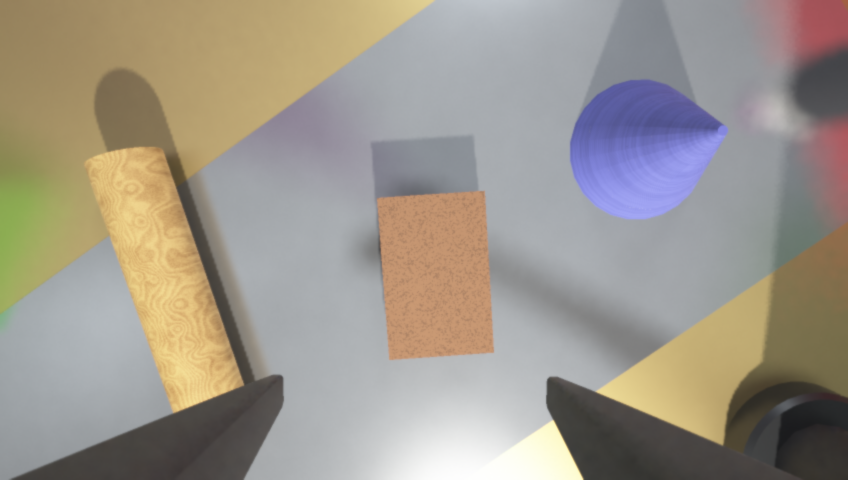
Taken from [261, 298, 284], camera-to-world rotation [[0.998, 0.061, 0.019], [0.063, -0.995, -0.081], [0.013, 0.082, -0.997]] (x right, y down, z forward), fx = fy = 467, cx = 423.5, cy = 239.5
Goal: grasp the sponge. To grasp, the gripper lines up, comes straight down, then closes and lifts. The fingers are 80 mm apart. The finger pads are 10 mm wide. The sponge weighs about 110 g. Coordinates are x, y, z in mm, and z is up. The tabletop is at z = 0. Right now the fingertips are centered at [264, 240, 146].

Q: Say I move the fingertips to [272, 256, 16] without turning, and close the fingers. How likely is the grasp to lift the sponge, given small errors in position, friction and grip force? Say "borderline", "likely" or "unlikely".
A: likely
